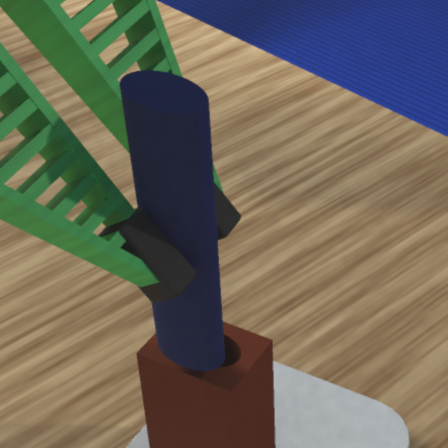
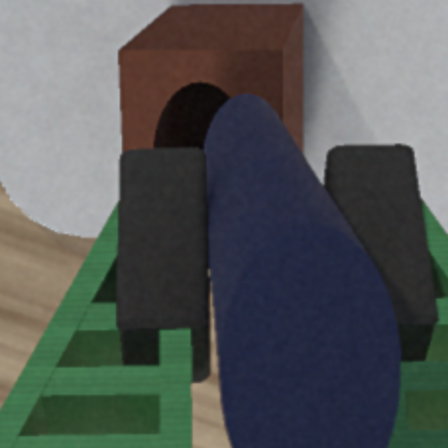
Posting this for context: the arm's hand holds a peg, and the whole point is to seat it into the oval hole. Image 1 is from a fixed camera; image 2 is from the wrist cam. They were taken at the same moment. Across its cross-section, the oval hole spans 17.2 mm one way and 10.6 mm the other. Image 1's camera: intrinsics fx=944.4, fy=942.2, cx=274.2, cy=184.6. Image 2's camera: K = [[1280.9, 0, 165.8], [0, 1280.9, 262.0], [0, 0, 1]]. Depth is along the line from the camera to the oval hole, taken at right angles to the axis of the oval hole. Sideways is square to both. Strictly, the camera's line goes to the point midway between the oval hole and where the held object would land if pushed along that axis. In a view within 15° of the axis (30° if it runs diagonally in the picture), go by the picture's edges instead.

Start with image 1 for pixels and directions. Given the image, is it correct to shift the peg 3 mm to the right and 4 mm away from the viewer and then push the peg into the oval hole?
Not yet. Tilt the peg's rear end 10 degrees away from the viewer, pivoting on its tip. Then make that move, and guide it straight in.
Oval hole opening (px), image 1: x=204, y=346
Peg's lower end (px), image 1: x=190, y=348
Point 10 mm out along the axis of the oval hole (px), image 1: x=201, y=311
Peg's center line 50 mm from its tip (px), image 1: x=172, y=177
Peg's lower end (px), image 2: x=246, y=170
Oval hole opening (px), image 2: x=201, y=161
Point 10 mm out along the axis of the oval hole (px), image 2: x=188, y=186
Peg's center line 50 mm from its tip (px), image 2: x=282, y=286
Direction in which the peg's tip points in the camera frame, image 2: [0.02, -0.22, 0.98]
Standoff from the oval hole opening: 4 mm
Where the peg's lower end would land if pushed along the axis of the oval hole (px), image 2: x=250, y=161
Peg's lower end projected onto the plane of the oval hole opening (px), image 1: x=192, y=361
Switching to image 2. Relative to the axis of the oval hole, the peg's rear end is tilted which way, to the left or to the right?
Right
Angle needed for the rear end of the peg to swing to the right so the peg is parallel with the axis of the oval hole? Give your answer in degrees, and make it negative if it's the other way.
-5
